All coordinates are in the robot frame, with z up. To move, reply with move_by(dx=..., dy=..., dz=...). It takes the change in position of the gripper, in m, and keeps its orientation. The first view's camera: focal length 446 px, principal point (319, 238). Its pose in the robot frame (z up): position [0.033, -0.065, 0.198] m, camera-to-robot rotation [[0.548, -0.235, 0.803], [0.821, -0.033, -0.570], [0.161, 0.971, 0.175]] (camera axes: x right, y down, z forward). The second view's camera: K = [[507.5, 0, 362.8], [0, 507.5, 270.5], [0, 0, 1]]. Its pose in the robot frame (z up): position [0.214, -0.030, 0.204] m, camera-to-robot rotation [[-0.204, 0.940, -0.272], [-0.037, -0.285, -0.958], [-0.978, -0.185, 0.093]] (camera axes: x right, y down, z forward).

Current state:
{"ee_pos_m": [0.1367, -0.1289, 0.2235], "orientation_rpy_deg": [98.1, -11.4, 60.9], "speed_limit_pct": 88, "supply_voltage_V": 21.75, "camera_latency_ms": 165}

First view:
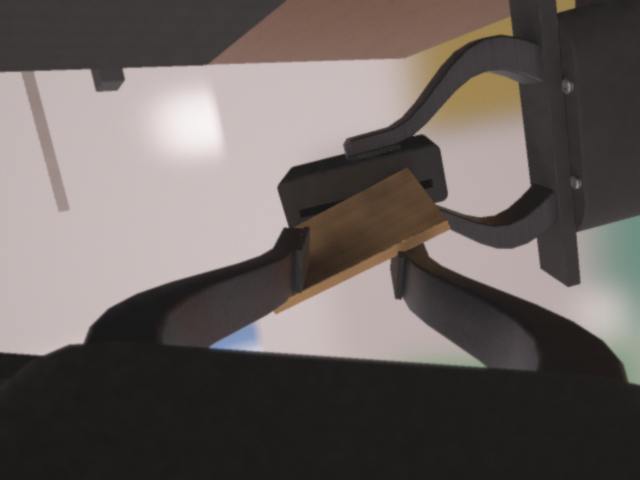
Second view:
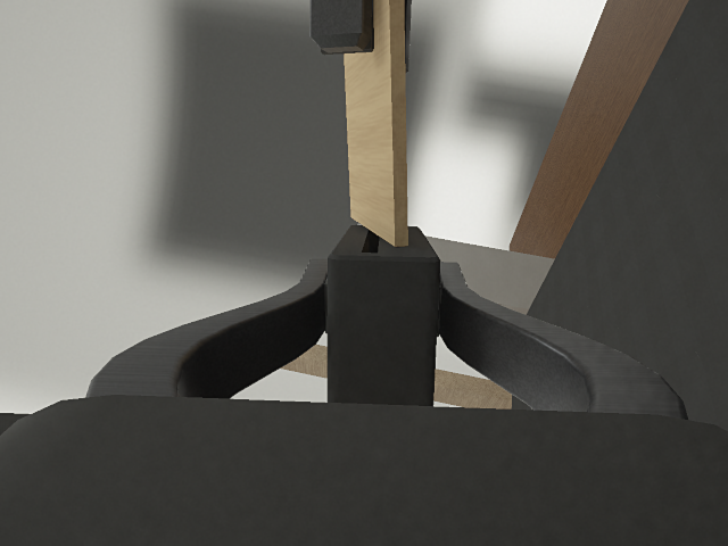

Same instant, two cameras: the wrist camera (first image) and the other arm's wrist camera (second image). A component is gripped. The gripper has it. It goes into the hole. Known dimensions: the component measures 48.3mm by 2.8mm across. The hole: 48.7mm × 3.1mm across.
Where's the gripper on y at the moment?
-0.1289
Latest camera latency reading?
165 ms
